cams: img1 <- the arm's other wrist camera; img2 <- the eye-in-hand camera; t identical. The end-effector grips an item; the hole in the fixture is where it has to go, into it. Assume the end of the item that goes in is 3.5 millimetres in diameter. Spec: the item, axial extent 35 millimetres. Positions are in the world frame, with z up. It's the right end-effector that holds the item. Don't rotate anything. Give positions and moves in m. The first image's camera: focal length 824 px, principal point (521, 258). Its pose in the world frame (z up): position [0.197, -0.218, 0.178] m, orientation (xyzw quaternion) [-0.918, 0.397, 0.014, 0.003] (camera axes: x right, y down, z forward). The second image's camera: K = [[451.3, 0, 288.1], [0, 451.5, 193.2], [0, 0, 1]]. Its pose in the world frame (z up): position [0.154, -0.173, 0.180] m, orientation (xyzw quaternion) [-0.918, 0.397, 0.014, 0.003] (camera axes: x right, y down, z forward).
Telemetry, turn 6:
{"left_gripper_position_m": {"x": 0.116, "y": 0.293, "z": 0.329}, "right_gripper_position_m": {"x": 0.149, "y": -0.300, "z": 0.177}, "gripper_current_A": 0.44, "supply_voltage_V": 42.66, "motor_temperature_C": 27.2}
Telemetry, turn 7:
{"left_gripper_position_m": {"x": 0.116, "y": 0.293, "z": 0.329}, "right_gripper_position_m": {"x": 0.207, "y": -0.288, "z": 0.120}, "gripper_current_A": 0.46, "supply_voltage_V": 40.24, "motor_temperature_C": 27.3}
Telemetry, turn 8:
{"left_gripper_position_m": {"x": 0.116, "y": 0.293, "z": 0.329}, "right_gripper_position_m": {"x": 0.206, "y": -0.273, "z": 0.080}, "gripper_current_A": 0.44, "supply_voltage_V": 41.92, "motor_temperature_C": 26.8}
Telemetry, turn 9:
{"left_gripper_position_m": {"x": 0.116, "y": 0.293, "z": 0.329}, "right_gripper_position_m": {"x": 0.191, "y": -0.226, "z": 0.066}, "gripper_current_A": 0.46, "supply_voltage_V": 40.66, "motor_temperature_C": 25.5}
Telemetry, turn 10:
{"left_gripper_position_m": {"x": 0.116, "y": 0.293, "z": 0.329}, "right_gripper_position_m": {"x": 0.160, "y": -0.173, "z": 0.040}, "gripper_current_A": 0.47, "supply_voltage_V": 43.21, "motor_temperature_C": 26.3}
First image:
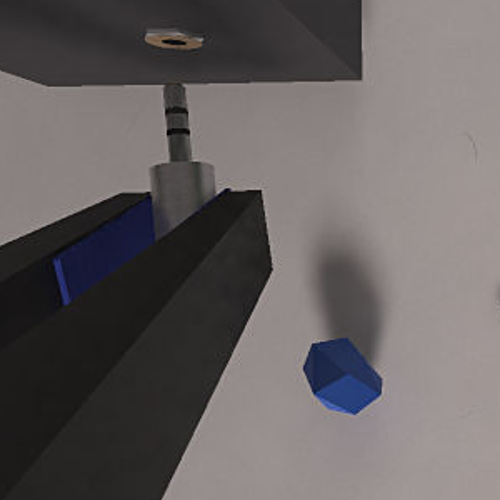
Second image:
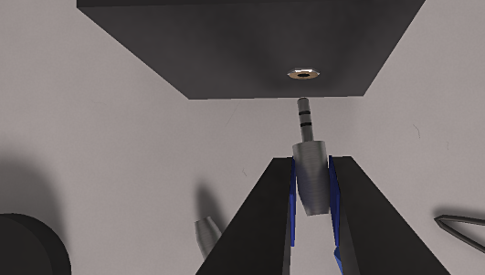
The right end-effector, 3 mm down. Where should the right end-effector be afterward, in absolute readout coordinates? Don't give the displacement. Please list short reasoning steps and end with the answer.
Now at {"x": 0.160, "y": -0.173, "z": 0.040}
Move by {"x": 0.000, "y": 0.000, "z": -0.003}
x: 0.160 + 0.000 = 0.160
y: -0.173 + 0.000 = -0.173
z: 0.040 - 0.003 = 0.037
=> {"x": 0.160, "y": -0.173, "z": 0.037}
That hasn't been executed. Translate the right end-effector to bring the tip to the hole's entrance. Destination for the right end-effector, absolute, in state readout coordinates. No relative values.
{"x": 0.165, "y": -0.168, "z": 0.040}
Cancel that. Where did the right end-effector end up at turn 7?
{"x": 0.207, "y": -0.288, "z": 0.120}
